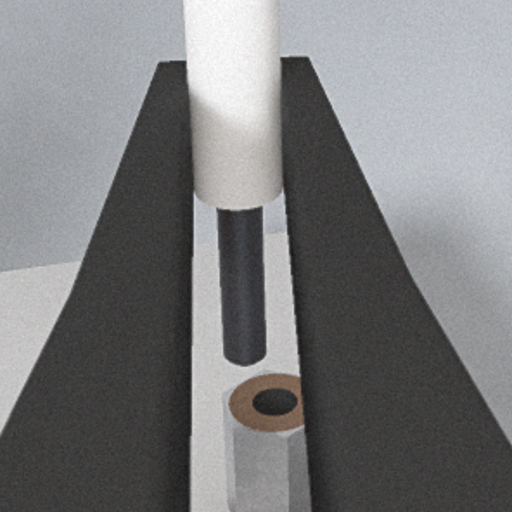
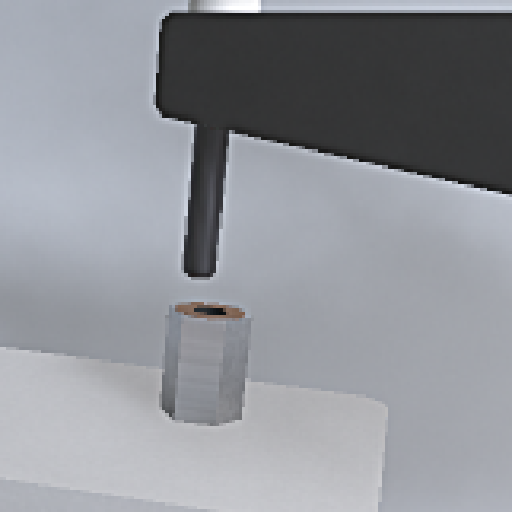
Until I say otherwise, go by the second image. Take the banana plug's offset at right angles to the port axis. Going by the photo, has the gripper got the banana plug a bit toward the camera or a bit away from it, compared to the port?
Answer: A bit toward the camera, 2 mm.

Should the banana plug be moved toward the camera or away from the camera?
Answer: away from the camera

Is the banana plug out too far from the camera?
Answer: No

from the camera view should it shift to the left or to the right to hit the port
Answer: to the right

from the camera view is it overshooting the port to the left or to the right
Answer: to the left
